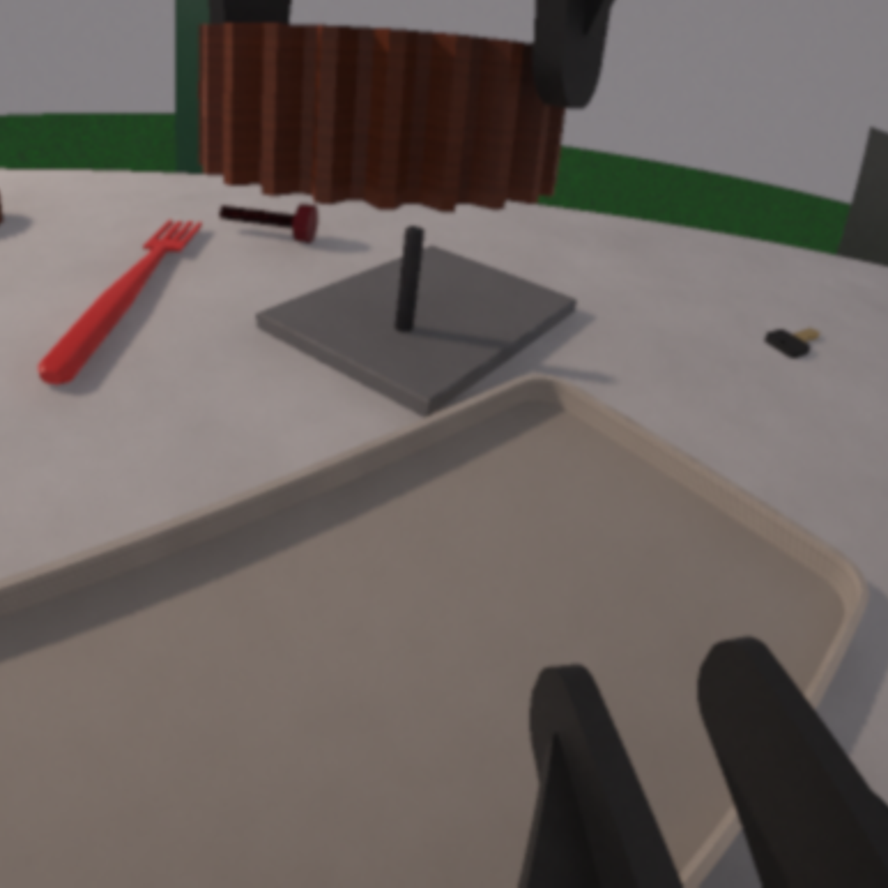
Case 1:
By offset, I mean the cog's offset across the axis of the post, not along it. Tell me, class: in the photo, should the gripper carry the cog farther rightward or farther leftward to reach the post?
It should carry it farther rightward.
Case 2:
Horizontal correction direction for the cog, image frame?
right
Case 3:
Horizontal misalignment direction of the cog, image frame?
left
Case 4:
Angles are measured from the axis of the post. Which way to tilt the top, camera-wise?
Toward the camera.
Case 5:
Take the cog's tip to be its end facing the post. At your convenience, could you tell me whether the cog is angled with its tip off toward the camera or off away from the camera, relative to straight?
Toward
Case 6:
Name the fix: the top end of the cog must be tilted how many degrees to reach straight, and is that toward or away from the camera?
2 degrees toward the camera
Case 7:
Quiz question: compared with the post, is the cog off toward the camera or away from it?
Toward it
